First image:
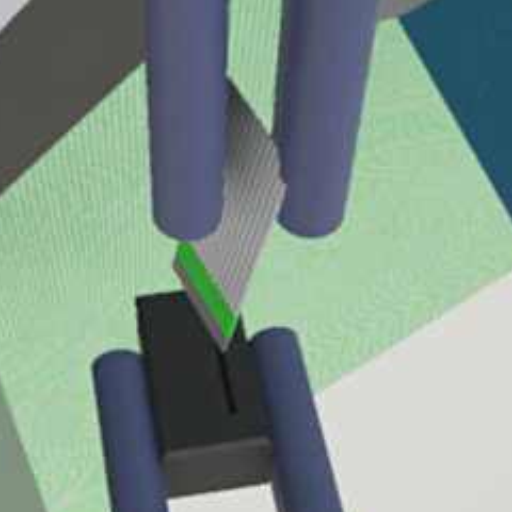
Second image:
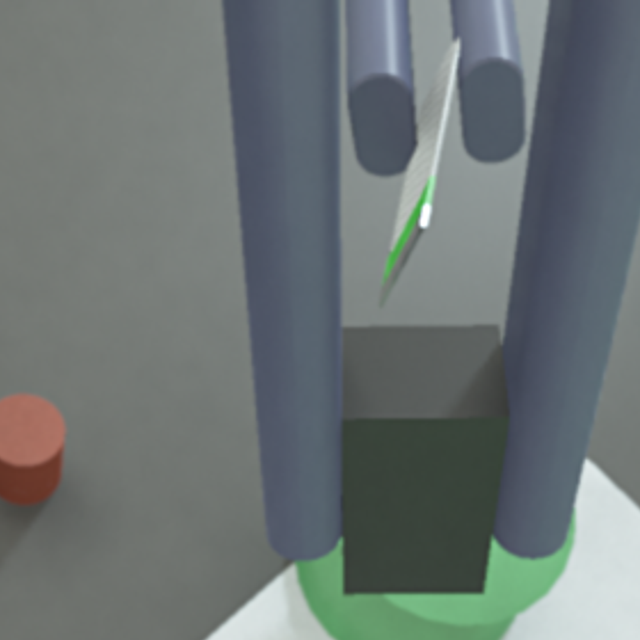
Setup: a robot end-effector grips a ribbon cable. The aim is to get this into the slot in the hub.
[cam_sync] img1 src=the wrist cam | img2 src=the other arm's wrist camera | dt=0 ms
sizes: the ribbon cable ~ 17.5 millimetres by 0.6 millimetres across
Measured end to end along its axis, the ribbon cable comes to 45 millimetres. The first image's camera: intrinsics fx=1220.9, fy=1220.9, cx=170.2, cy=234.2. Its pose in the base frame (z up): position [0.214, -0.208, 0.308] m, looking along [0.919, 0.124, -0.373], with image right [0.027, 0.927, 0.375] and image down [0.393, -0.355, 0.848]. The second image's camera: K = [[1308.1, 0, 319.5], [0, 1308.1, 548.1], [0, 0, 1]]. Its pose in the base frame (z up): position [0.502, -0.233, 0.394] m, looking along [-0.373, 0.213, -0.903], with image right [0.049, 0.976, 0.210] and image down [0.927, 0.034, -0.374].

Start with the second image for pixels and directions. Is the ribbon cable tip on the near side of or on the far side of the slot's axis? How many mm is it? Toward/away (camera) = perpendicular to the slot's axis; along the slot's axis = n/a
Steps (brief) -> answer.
The second image: tip at (400, 268), slot at (444, 408)
The first image: tip at (197, 307), slot at (223, 368)
Let g be the gap along the axis, d the offset away from the second image's camera, and s the offset to the right in the second image
s ≈ -4.7 mm
In the second image it looks 19.9 mm out along the axis: 0.73 g - 0.68 d - 0.01 s = 19.9
In the first image it looks 9.7 mm out along the axis: 0.53 g + 0.84 d + 0.09 s = 9.7
Solving: g = 24.2 mm, d = -3.2 mm
Answer: near side, 3.2 mm
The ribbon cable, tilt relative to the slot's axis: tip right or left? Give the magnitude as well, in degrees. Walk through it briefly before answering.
Tip at (400, 268)
30 mm back along its center line: (429, 128)
If it were straight, that would be at (393, 137)
The difference has a component of 36.0 px right
At about 6.58 px/mm, that's 36.0 / 6.58 = 5.5 mm
Its tail end leans asin(5.5 / 30) = 11° that way, so its tip points left
Answer: left, 11°
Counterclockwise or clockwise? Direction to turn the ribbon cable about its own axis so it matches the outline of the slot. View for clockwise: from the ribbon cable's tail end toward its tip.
clockwise
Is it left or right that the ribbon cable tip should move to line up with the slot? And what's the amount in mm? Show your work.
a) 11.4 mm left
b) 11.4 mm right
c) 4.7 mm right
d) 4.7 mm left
Tip at (400, 268), slot at (444, 408)
Gap along the axis ≈ 24.1 mm
Pushed straight in, it lands at (407, 394)
Its miss has a component of 36.2 px left
Scale that way ≈ 7.76 px/mm
Offset = 36.2 / 7.76 = 4.7 mm
Answer: c
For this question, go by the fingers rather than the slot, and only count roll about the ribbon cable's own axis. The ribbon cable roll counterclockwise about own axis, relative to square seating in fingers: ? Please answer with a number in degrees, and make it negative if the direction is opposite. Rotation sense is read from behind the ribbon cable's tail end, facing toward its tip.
+27
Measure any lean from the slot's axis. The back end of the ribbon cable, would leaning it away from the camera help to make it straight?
Yes
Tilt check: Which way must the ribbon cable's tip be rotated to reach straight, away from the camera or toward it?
The tip must be rotated 3° toward the camera.
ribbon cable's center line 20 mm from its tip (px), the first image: (222, 234)
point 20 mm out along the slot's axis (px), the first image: (224, 303)
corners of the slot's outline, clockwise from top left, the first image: (211, 327), (217, 326), (236, 412), (229, 413)
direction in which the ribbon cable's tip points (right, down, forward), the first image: [-0.16, 0.59, 0.79]
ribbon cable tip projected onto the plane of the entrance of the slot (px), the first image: (198, 386)
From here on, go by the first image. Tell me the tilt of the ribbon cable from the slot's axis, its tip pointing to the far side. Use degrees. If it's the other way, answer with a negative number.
+2
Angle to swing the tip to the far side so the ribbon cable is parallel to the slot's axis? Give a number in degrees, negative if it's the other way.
-2
